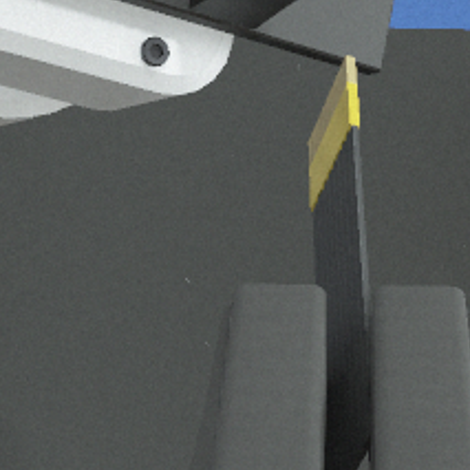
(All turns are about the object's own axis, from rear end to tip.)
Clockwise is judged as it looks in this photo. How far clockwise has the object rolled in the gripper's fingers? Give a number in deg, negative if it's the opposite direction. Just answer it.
20

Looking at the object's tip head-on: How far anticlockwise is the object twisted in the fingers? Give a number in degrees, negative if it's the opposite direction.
20

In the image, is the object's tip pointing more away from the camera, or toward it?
Away

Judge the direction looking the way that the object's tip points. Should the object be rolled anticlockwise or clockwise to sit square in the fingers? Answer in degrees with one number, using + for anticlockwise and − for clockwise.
20
